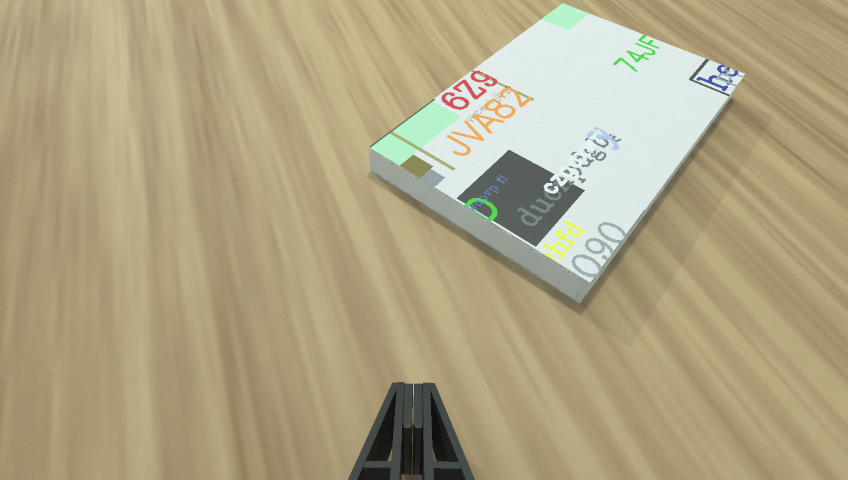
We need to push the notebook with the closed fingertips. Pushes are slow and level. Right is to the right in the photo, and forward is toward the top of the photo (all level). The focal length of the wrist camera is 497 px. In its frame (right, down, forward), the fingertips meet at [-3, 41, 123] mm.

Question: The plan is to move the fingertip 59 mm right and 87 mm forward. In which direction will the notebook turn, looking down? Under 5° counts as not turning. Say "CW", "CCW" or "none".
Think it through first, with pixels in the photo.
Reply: The push goes from [413, 405] to [582, 164].
In the photo, it goes mostly up.
The center of mass is at [569, 119]. Projected to the push's height, it's at [570, 115].
The push's line passes right of the center of mass.
Pushing up, right of the center of mass, turns it counterclockwise.
Answer: CCW
